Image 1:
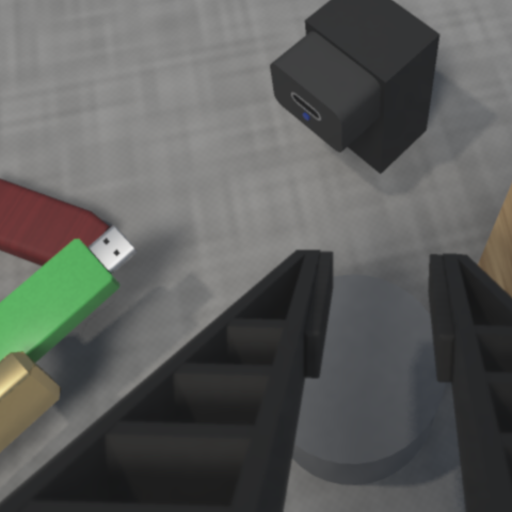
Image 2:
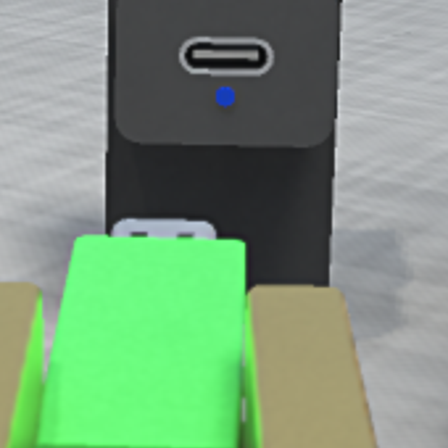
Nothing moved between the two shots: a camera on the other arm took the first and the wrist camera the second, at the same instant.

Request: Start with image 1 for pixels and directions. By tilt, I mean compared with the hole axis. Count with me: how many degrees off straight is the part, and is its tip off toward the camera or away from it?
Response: 6 degrees, toward the camera.
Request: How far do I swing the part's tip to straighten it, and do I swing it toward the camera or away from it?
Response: 6°, away from the camera
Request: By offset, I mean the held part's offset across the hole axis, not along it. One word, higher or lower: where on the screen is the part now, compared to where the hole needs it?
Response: higher
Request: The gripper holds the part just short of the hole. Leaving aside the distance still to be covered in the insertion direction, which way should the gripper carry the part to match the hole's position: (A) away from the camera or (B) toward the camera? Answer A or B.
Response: B
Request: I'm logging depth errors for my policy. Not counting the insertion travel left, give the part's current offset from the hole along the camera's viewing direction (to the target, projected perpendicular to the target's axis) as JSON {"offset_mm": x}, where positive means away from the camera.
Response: {"offset_mm": 6}
